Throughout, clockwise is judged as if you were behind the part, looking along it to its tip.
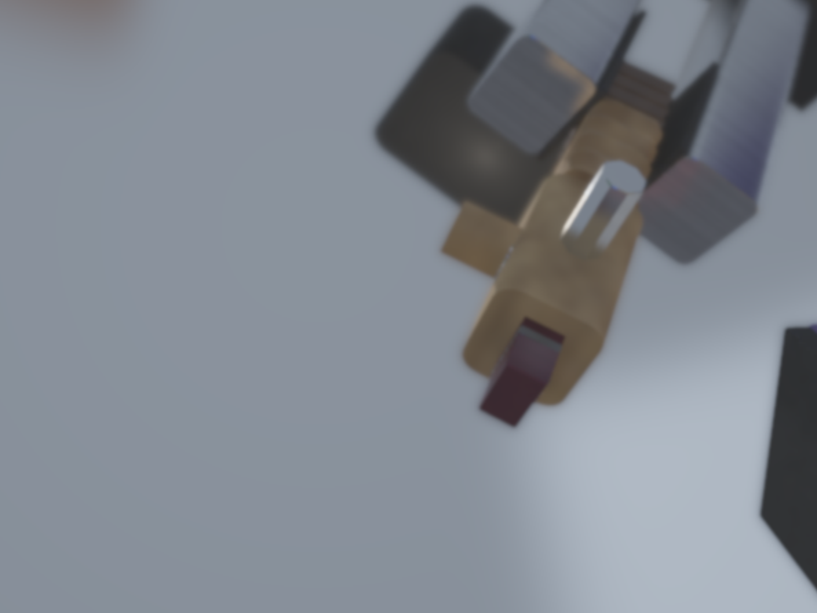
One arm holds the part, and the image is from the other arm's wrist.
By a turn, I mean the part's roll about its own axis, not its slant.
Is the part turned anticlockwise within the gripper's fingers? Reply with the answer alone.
No
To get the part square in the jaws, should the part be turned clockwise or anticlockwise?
Anticlockwise
